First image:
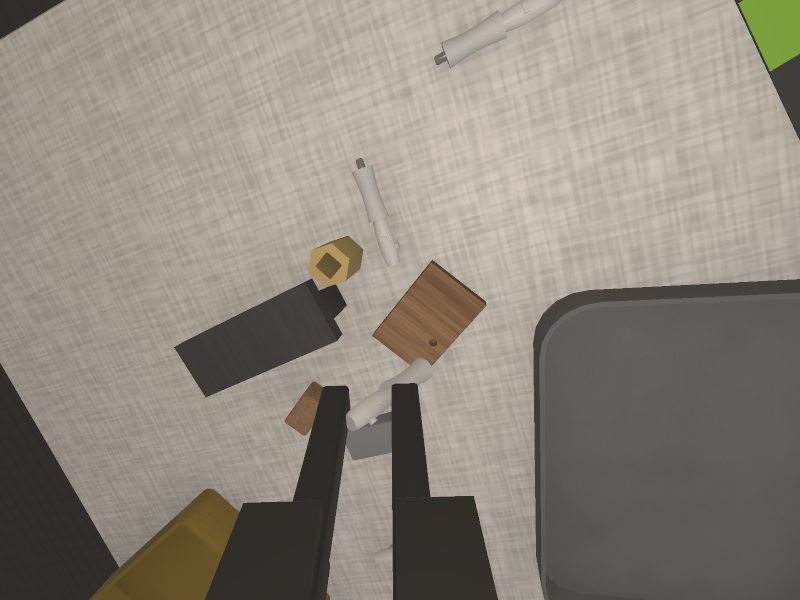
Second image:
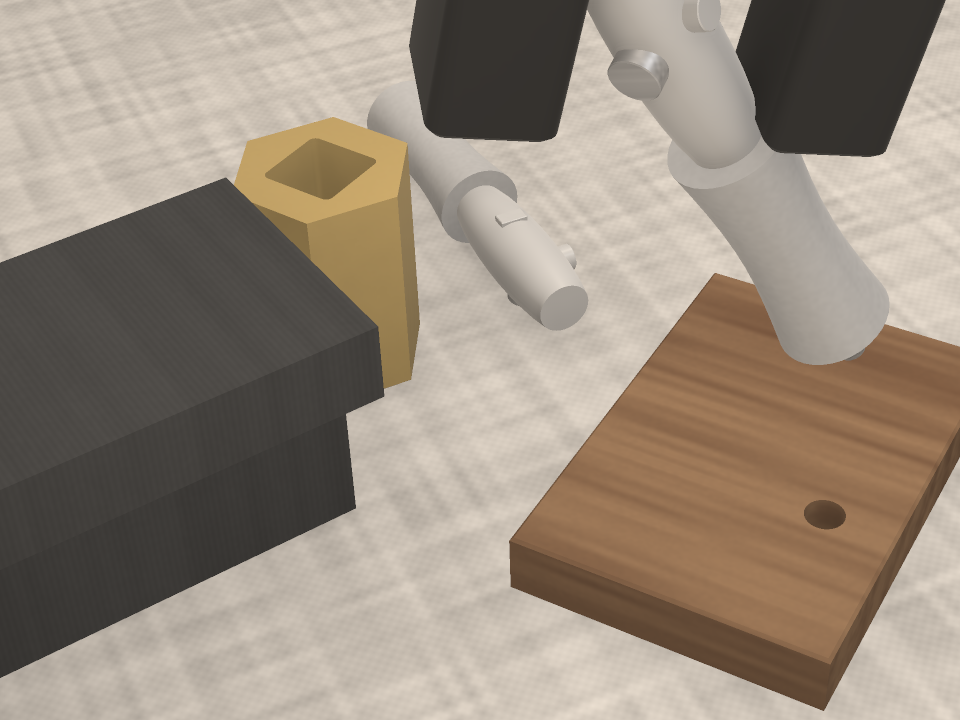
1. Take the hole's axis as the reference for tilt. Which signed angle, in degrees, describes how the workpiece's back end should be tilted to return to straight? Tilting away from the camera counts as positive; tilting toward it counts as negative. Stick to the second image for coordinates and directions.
+14.4°

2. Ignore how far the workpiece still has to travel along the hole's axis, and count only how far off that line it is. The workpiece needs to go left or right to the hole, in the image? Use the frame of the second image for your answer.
Left

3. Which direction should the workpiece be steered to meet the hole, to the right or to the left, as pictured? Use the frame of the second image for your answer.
It should be steered to the left.

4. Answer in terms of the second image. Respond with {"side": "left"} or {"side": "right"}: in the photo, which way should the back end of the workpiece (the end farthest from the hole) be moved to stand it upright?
{"side": "right"}

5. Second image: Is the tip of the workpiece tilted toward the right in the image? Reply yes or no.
yes

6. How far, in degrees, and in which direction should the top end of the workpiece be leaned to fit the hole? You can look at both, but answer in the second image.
24.6° to the right

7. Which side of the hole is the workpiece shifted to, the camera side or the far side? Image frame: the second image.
The camera side, 1 mm.
